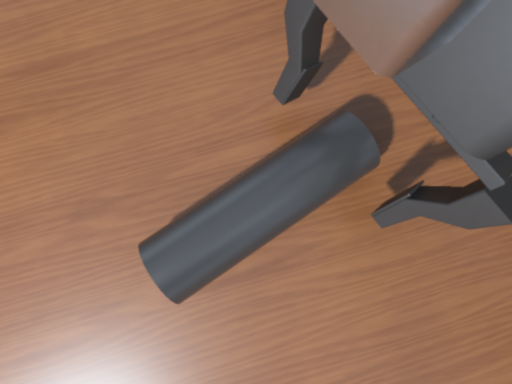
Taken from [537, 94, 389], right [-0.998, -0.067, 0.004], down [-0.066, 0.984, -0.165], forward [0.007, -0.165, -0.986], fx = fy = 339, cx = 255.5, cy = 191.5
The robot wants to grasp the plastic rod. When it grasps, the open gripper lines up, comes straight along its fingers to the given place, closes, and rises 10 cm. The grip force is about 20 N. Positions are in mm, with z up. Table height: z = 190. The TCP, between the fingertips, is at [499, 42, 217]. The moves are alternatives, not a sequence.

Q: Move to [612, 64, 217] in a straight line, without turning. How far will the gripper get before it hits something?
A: About 39 mm

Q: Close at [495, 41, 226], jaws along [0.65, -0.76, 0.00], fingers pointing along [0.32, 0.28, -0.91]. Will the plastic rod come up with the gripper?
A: No.

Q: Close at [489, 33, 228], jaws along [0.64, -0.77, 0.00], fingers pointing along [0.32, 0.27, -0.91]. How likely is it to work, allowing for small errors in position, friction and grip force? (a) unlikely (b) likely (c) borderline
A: a

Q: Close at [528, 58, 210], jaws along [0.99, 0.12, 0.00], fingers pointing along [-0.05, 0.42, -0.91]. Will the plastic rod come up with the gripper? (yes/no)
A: no

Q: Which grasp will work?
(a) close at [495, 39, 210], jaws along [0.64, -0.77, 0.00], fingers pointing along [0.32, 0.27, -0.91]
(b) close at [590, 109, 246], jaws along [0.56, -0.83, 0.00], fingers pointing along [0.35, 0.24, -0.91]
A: (a)

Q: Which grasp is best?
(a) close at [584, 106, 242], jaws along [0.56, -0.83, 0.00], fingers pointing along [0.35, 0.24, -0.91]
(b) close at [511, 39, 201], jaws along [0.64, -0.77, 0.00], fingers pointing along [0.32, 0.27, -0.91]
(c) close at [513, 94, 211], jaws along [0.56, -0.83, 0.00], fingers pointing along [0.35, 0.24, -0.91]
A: (b)

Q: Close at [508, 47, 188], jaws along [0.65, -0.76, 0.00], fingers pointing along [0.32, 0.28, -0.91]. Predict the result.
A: A finger hits the table on the way in.
